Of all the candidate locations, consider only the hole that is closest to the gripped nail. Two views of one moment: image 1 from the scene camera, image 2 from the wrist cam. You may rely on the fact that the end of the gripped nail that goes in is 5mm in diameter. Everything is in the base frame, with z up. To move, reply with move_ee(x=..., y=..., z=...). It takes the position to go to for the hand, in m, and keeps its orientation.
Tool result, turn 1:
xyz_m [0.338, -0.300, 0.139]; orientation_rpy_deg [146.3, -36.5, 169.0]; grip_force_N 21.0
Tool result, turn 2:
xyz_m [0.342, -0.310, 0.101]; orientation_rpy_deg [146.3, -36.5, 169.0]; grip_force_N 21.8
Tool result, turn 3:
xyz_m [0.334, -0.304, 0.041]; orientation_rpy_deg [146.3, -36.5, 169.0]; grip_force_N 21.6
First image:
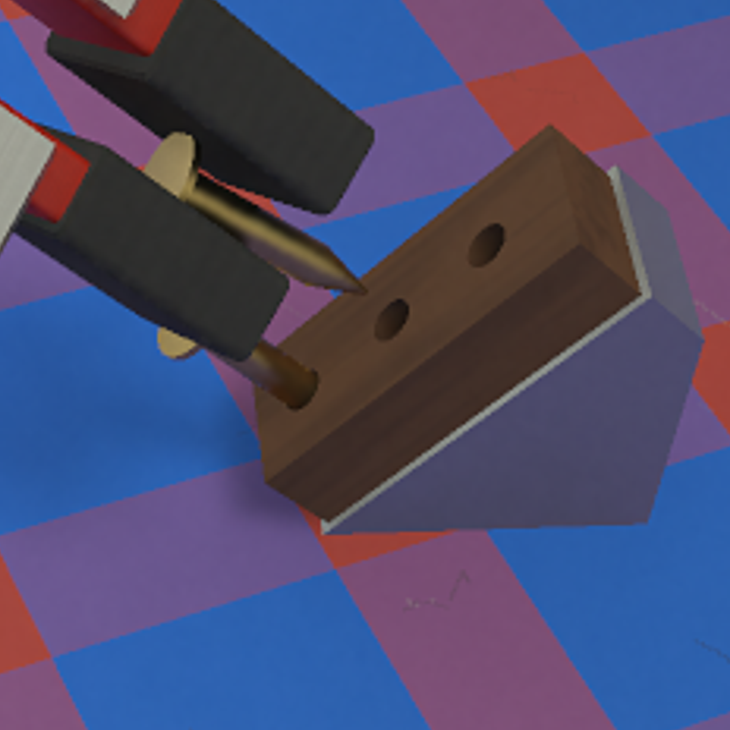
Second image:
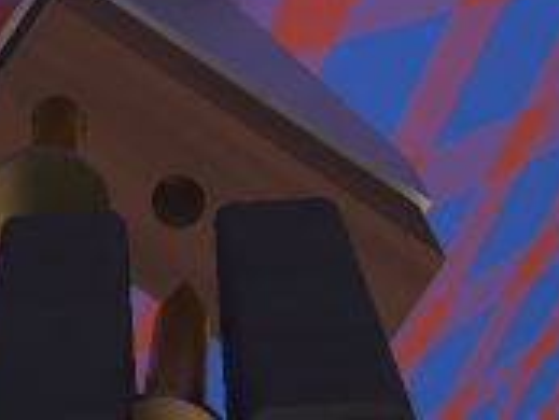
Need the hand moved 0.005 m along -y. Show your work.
Now at [0.334, -0.304, 0.041]
Move by [0.000, -0.005, 0.000]
x: 0.334 + 0.000 = 0.334
y: -0.304 - 0.005 = -0.309
z: 0.041 + 0.000 = 0.041
Answer: move_ee(x=0.334, y=-0.309, z=0.041)
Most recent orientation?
[146.3, -36.5, 169.0]
